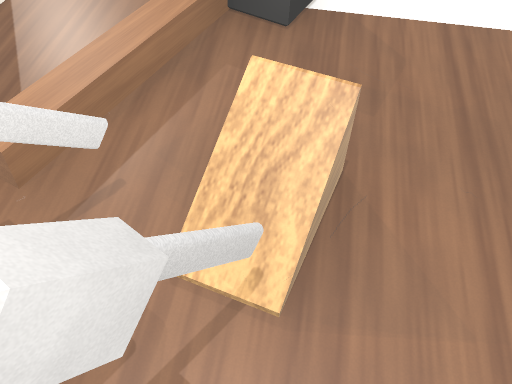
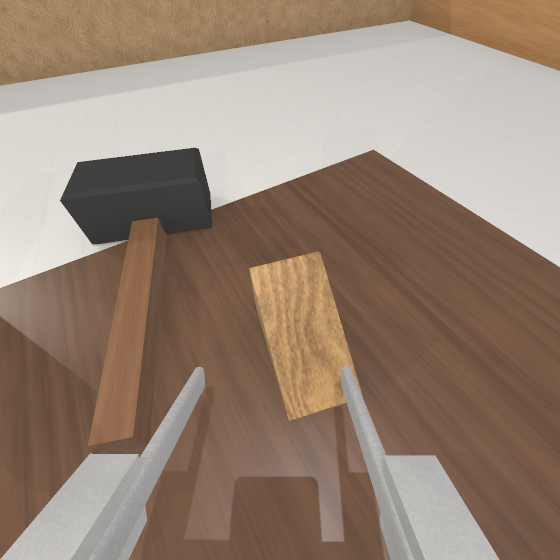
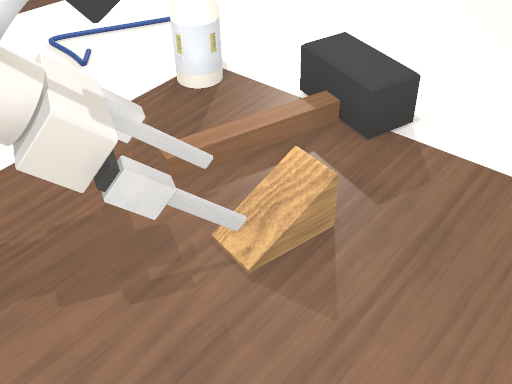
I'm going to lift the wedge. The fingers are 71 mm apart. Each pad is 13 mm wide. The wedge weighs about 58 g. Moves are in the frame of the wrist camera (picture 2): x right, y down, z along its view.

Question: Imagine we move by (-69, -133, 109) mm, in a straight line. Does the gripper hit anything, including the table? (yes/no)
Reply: yes
